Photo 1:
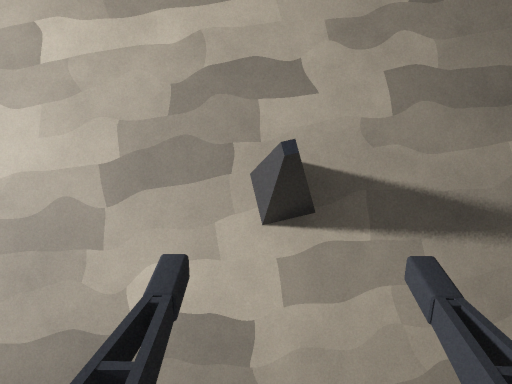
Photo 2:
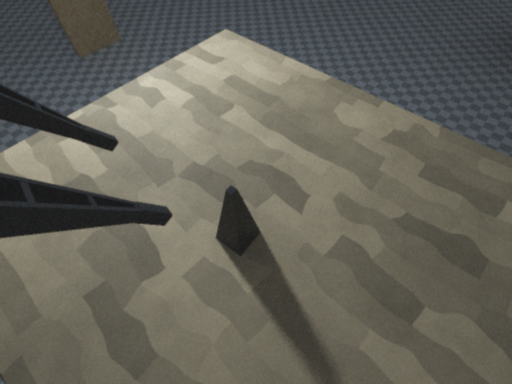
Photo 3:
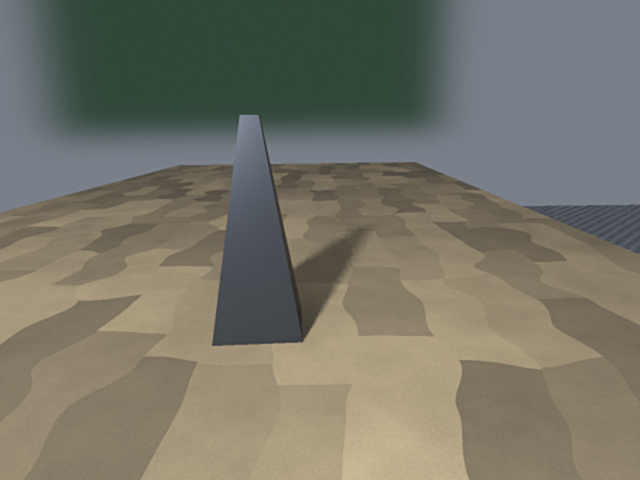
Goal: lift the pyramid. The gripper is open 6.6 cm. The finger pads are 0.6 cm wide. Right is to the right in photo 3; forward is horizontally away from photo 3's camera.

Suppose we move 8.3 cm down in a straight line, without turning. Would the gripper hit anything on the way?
No.
